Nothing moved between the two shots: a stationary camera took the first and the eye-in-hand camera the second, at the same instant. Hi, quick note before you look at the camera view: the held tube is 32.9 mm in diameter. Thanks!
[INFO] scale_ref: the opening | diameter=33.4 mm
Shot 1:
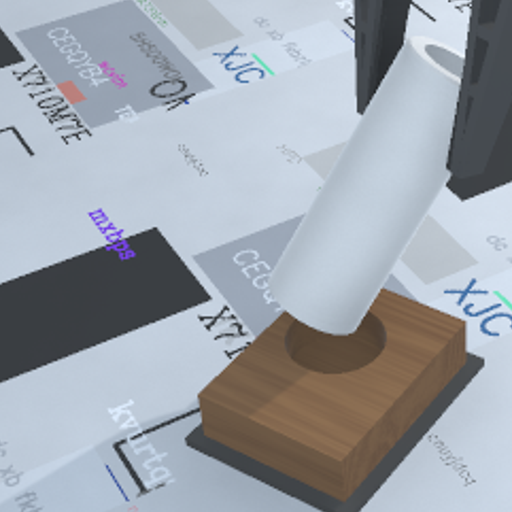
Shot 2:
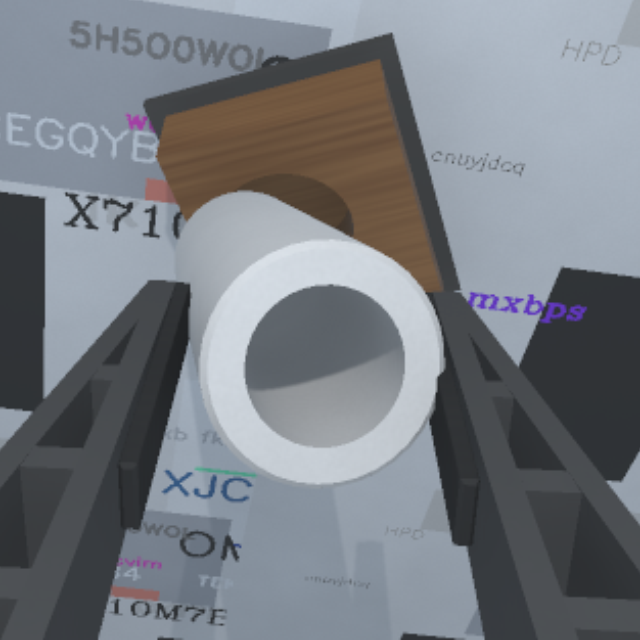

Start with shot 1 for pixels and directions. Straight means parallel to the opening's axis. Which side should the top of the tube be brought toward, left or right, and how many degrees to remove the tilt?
Left, 32°
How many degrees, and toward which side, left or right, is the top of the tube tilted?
32 degrees, right
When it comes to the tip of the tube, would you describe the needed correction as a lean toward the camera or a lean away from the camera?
Away
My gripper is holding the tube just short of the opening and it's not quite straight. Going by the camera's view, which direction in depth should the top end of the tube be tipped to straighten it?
Toward the camera
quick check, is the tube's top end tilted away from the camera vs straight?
yes
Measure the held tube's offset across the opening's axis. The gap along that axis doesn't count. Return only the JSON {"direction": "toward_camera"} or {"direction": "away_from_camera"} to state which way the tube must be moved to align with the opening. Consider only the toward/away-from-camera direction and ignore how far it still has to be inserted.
{"direction": "toward_camera"}
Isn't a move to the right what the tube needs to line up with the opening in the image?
Yes
